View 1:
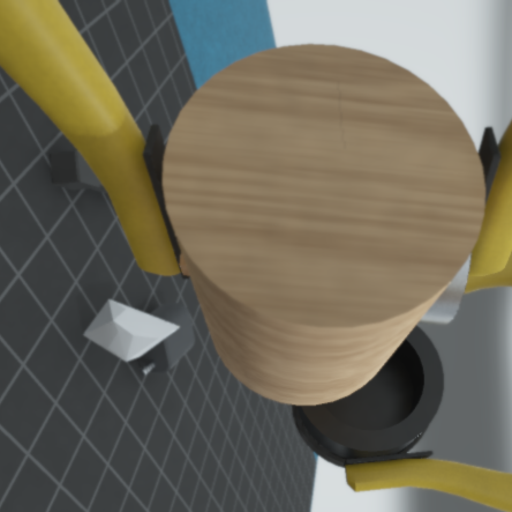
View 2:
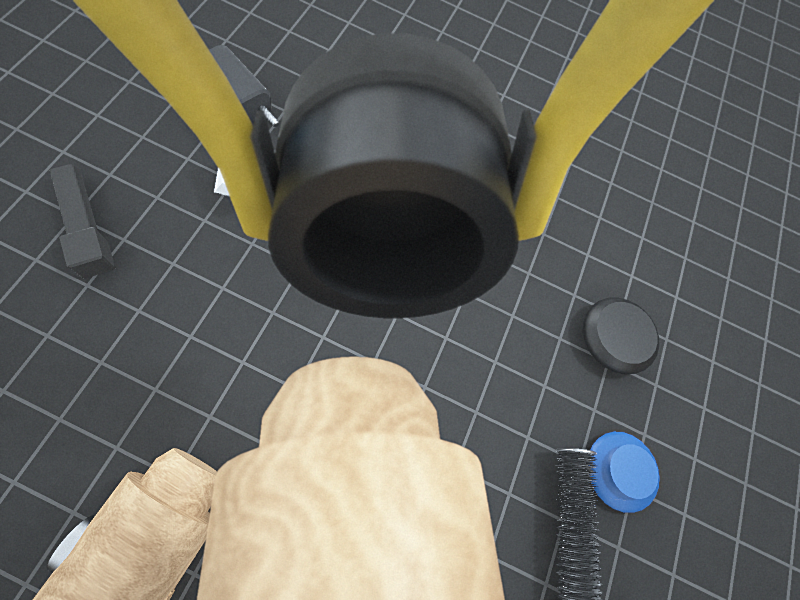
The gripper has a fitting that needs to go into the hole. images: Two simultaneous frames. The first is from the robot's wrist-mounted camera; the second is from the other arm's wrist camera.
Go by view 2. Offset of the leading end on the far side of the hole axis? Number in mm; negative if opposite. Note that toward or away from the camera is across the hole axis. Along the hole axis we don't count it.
19
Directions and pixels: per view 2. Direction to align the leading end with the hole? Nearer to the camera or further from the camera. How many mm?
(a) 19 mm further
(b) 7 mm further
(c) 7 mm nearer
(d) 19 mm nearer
d
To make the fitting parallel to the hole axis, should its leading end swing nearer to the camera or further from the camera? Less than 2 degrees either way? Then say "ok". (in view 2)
nearer
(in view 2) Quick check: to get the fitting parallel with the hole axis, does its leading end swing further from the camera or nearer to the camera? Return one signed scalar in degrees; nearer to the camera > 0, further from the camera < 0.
3
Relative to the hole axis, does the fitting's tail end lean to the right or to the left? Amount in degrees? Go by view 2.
right, 4 degrees
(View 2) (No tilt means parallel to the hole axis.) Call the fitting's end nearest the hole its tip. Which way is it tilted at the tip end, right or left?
left
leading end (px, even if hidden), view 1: (300, 333)
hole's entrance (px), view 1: (369, 375)
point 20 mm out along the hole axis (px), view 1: (378, 352)
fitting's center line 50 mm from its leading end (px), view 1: (316, 244)
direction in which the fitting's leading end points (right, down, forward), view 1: [-0.11, 0.28, 0.95]
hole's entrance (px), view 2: (393, 256)
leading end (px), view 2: (350, 388)
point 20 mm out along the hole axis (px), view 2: (393, 360)
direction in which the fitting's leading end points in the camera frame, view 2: [-0.07, -0.80, 0.59]
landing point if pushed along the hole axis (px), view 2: (354, 312)
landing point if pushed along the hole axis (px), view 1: (300, 354)
